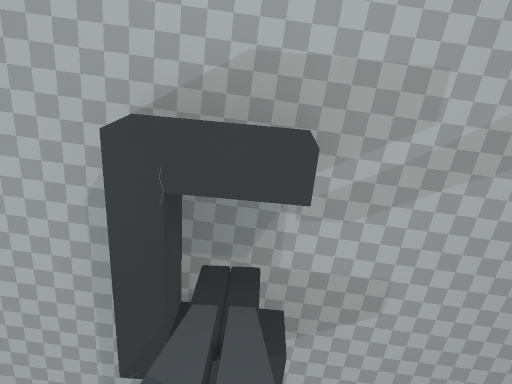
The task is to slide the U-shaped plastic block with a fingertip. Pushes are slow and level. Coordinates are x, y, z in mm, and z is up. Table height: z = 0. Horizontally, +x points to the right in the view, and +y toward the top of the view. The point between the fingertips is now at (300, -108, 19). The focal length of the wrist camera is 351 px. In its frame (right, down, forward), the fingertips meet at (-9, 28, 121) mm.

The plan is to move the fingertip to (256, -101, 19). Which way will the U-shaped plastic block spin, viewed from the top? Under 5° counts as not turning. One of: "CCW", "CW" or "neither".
neither

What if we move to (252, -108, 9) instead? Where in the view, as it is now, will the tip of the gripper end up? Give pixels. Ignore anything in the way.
(106, 255)
